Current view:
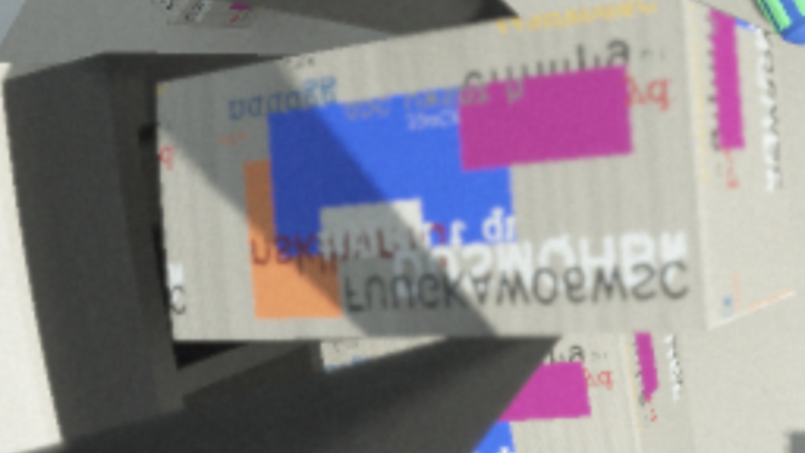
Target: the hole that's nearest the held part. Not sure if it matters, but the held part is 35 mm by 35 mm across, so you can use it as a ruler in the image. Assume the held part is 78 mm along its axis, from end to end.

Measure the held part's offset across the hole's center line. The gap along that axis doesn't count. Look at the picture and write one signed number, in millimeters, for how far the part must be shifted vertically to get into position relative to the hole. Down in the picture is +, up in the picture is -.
+3.4 mm

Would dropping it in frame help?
Yes

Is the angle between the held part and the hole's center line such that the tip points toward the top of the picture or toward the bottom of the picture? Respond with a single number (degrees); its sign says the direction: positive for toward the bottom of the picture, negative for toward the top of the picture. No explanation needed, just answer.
-2

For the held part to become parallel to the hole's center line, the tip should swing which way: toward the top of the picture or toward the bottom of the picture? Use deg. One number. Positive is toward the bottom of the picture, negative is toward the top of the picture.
+2

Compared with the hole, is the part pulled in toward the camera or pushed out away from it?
Pulled in

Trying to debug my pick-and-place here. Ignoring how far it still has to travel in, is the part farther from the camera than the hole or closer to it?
Closer

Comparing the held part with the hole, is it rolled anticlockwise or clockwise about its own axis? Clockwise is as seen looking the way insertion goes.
clockwise

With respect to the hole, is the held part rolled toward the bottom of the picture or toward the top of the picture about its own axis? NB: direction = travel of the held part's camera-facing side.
up

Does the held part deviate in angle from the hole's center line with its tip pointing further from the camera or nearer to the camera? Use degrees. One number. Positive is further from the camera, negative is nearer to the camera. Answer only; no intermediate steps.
+6

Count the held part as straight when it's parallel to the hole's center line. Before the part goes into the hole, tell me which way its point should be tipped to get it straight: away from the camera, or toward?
Toward

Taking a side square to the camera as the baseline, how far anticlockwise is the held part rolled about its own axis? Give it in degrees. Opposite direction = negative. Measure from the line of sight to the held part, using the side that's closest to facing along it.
-2
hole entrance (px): [225, 232]
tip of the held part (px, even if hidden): [243, 207]
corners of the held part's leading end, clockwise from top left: [156, 89], [307, 99], [321, 308], [173, 334]
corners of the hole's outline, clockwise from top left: [136, 124], [272, 115], [304, 322], [176, 370]
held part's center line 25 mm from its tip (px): [375, 195]
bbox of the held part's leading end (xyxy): [156, 89, 321, 334]
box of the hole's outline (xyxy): [136, 115, 304, 370]
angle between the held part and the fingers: 84°
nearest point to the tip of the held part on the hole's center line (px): [275, 225]
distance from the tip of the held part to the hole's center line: 8.5 mm
